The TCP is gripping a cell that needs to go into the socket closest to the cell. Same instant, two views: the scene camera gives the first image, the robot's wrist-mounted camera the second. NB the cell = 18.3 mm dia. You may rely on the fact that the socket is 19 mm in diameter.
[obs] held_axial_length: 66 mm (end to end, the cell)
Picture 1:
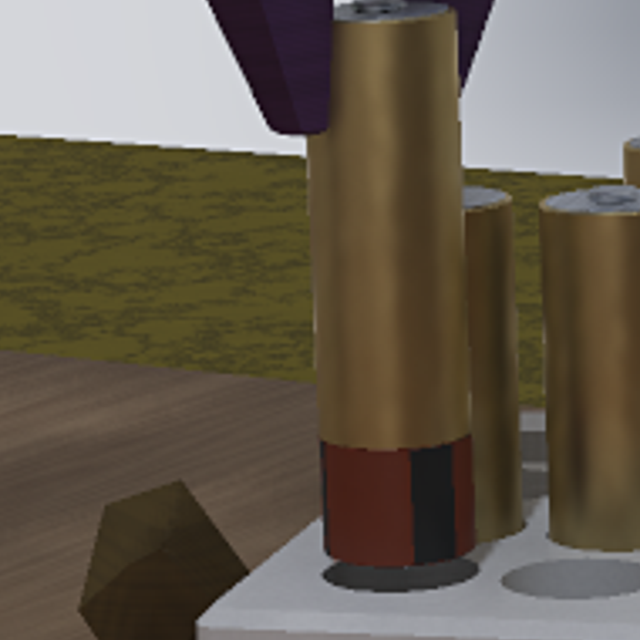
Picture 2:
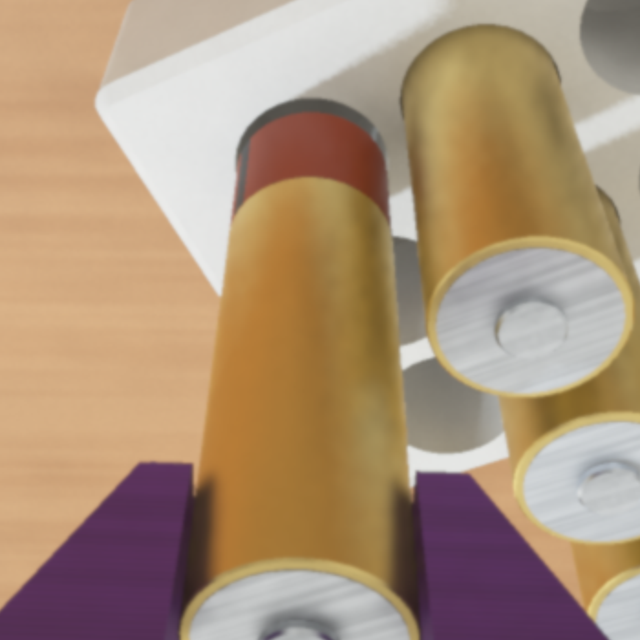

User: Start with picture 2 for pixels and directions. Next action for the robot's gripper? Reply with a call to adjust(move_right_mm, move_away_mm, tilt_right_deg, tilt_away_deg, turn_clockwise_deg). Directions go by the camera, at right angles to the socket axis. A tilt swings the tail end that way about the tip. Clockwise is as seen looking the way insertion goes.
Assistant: adjust(-0.1, 0.1, 0, 0, 0)
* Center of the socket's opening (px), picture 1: (400, 572)
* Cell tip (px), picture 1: (400, 549)
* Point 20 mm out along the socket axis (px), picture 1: (394, 409)
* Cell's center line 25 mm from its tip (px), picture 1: (391, 345)
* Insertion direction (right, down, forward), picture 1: [0.04, 0.98, 0.19]
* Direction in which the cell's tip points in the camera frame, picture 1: [0.04, 0.98, 0.19]
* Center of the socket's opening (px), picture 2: (311, 165)
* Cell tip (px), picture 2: (311, 176)
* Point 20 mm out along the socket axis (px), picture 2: (308, 262)
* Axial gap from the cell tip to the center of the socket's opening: 2.7 mm
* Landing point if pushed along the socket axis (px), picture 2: (312, 164)
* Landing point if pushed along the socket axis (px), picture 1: (401, 571)
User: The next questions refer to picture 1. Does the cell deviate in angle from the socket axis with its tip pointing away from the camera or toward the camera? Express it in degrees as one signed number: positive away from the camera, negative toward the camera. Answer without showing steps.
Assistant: 0
